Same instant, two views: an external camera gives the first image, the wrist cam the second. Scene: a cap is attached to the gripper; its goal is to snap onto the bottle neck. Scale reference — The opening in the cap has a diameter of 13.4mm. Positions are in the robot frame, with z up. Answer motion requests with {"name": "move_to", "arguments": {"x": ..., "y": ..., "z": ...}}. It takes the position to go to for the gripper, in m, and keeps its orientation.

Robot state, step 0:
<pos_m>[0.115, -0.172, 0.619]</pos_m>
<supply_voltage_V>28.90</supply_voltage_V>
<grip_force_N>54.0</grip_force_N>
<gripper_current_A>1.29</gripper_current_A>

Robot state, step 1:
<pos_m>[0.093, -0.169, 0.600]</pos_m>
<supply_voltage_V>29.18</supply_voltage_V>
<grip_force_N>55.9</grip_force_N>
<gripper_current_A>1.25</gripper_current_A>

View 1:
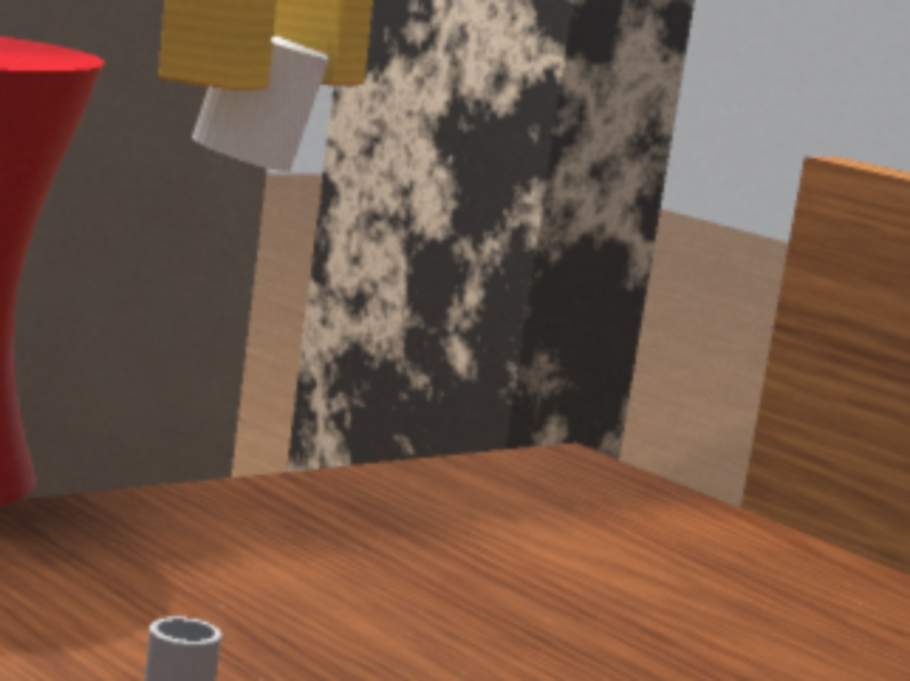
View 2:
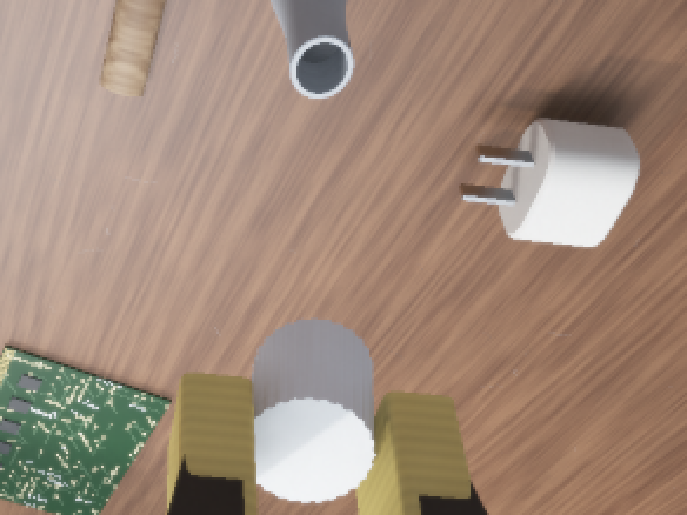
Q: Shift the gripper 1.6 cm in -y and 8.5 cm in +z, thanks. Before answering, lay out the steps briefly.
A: Now at [0.093, -0.169, 0.600]
Move by [0.000, -0.016, 0.085]
x: 0.093 + 0.000 = 0.093
y: -0.169 - 0.016 = -0.185
z: 0.600 + 0.085 = 0.685
Answer: {"name": "move_to", "arguments": {"x": 0.093, "y": -0.185, "z": 0.685}}

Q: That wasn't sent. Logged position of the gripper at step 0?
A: [0.115, -0.172, 0.619]
